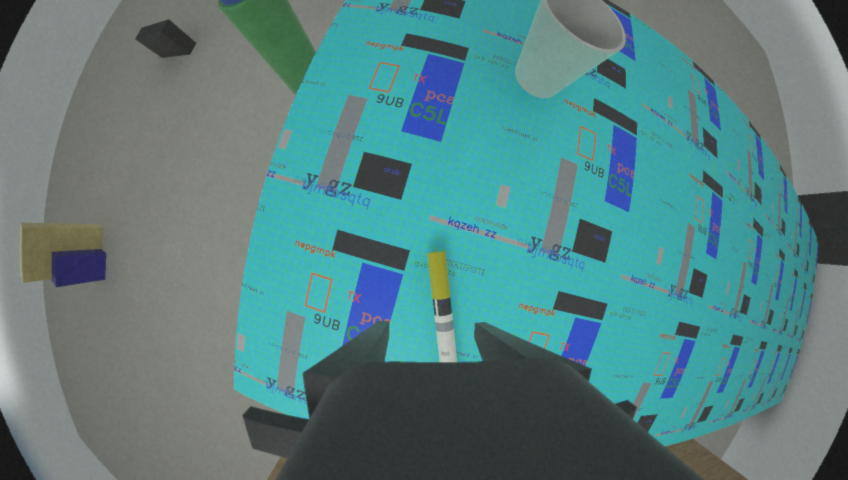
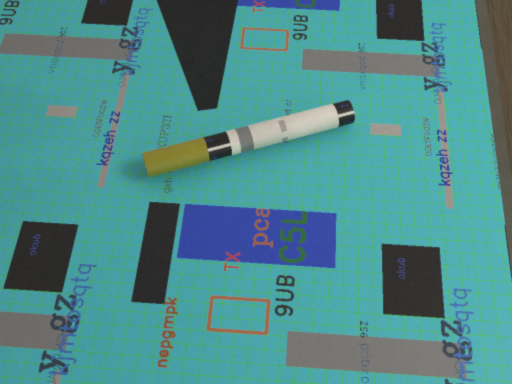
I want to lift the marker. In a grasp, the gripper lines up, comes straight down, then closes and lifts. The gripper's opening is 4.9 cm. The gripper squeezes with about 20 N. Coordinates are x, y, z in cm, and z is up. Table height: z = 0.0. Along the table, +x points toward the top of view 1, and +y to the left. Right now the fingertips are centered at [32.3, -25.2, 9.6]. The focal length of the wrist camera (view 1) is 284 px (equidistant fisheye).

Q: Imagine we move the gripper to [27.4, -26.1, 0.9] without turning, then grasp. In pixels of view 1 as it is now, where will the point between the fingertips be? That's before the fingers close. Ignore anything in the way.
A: [436, 348]

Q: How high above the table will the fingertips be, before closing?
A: 0.9 cm

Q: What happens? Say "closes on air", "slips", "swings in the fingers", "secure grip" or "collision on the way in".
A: secure grip

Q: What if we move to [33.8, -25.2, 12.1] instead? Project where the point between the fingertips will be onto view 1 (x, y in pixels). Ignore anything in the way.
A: [435, 316]

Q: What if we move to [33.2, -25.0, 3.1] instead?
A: [425, 291]

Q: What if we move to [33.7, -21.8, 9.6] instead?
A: [372, 306]

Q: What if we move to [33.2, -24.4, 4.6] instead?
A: [418, 295]
